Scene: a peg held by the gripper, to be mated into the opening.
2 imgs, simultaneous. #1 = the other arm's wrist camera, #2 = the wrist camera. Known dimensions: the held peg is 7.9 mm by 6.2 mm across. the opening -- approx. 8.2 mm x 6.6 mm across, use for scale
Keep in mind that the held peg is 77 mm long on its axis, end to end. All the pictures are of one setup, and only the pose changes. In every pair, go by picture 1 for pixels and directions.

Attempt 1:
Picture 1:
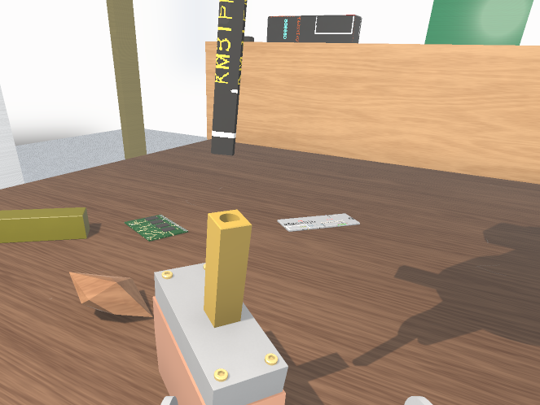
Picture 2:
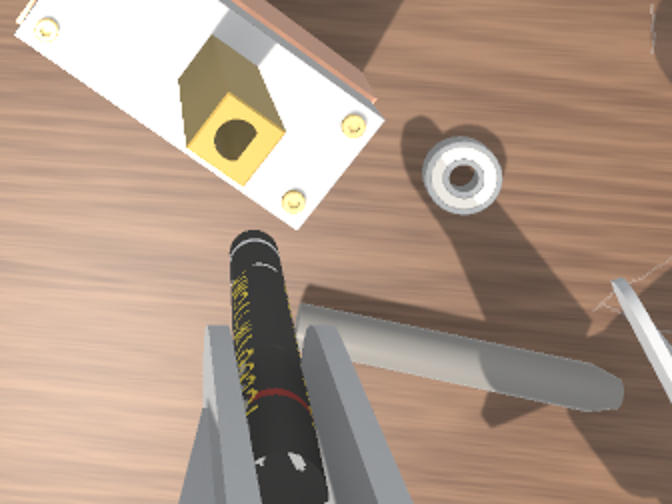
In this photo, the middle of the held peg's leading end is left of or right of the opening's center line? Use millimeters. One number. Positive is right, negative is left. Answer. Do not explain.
-4

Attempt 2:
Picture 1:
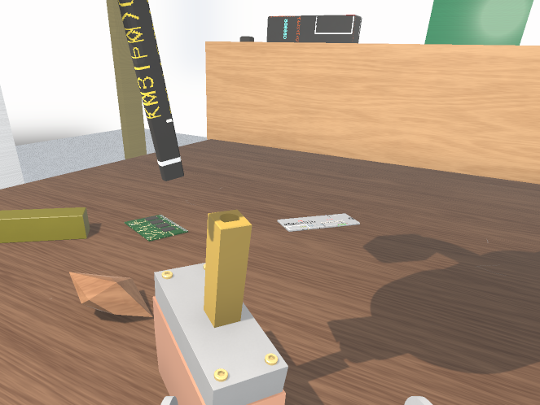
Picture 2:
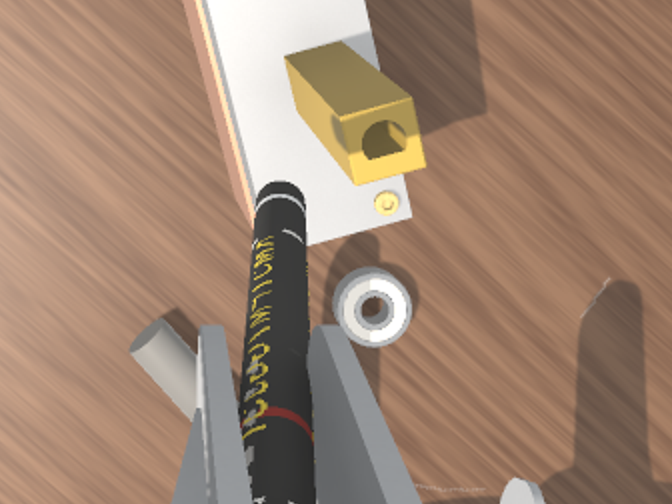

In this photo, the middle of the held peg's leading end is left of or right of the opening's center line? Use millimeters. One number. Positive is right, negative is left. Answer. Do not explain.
-21
